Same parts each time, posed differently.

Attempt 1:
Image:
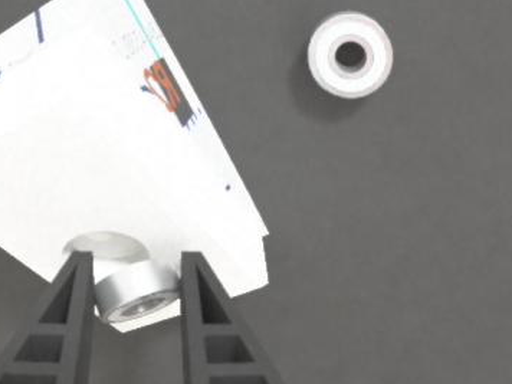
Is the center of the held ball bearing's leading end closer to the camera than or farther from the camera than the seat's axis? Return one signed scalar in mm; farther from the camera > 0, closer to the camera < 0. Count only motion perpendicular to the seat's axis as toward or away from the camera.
0

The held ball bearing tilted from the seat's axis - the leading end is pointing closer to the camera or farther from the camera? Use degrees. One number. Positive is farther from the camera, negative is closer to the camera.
-16

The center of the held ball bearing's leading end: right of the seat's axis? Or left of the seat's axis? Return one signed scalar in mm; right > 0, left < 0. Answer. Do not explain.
7

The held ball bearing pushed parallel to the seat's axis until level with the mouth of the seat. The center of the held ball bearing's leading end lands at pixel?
[132, 260]

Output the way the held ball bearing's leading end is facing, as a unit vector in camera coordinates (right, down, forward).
[-0.34, -0.86, 0.38]

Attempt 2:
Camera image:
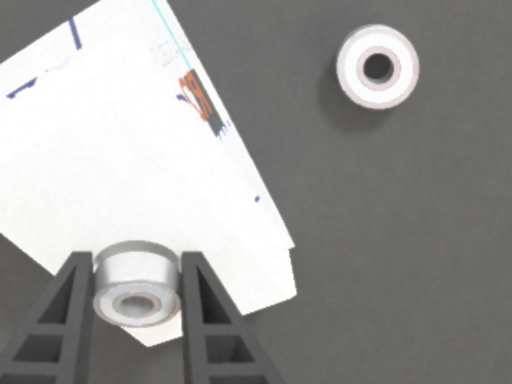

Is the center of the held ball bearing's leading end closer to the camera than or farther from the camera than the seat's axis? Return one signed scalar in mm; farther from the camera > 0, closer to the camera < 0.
0

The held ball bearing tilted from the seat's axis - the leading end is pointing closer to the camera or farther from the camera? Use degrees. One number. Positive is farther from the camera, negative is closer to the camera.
0

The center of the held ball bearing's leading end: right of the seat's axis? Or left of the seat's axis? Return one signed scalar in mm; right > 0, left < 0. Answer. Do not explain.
0

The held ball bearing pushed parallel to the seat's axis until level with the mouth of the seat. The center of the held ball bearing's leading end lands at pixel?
[137, 268]

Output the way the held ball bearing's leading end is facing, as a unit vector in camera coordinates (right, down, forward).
[-0.01, -0.72, 0.70]

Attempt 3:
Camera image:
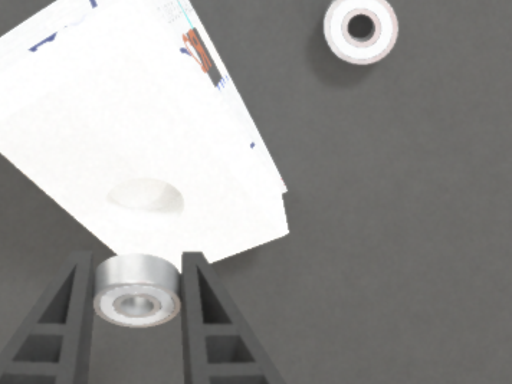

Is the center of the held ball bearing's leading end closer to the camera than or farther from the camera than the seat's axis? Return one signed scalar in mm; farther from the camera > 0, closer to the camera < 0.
-3

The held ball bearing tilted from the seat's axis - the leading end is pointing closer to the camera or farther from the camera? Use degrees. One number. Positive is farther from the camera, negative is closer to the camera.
0

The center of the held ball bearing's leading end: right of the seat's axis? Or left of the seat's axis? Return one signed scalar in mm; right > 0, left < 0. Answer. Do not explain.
-2

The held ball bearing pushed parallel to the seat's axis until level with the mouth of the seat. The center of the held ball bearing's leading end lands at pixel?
[138, 198]

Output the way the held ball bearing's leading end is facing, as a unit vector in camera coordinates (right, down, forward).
[0.00, -0.74, 0.67]

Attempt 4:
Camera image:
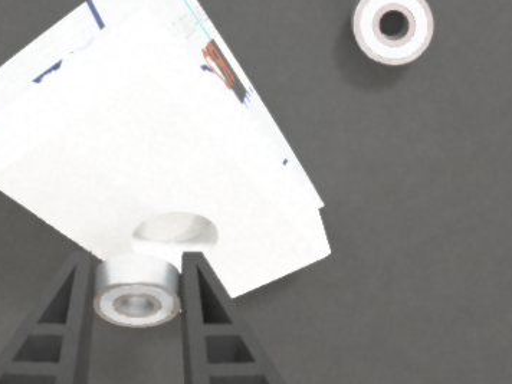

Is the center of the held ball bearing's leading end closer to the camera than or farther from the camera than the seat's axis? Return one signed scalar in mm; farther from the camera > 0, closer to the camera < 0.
2

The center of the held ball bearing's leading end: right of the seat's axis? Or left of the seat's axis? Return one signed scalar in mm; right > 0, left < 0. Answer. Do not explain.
-10

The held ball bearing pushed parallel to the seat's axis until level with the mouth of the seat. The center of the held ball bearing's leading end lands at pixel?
[135, 247]

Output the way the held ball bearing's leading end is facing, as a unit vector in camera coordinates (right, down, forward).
[0.00, -0.74, 0.67]
